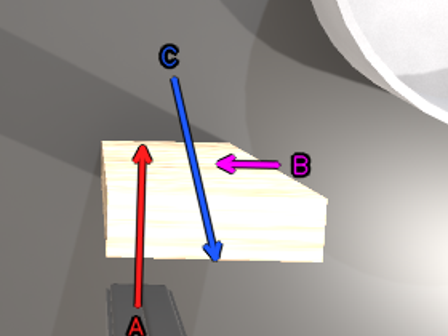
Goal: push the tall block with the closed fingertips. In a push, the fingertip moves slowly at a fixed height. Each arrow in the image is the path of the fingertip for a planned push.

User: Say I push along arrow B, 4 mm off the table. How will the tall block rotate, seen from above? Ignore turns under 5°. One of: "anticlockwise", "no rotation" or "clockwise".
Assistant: no rotation
